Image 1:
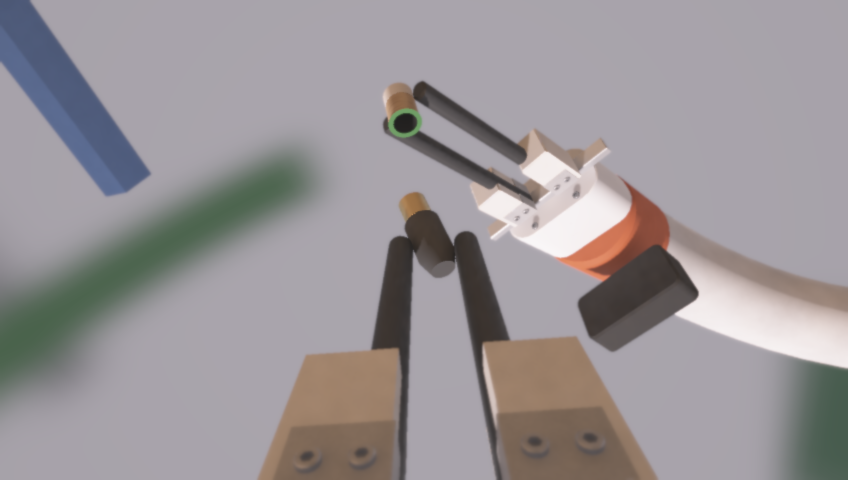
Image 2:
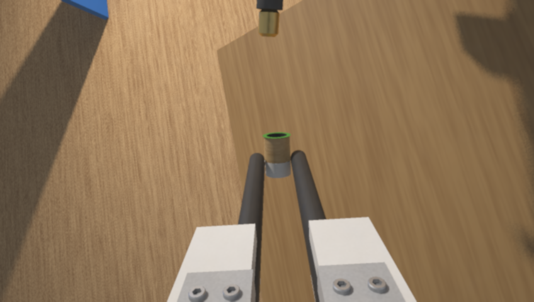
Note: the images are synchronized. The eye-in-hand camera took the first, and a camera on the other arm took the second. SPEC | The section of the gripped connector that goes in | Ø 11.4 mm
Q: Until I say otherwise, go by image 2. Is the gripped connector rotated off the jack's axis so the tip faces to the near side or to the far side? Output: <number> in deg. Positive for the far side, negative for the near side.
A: 6
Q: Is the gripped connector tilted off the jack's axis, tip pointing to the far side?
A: yes
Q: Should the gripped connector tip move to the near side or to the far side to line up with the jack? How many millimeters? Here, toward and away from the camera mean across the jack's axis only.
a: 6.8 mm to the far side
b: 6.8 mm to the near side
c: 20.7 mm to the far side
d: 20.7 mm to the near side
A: b
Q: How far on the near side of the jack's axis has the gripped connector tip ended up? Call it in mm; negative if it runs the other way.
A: -6.8
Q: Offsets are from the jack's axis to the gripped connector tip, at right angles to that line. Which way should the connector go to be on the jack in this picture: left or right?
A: right
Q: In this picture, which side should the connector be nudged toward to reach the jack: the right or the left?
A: It should be nudged toward the right.
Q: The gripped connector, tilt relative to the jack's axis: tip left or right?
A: left
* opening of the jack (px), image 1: [405, 123]
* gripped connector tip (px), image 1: [410, 199]
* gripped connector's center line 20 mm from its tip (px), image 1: [426, 234]
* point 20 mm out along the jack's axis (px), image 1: [412, 149]
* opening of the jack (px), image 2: [276, 135]
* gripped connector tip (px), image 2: [268, 36]
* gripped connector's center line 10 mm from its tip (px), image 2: [269, 17]
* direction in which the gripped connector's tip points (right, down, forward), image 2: [-0.05, 0.93, 0.36]
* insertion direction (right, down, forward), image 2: [0.05, 0.96, 0.26]
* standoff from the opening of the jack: 55.3 mm
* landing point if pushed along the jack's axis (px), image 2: [272, 133]
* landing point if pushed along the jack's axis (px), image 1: [391, 120]
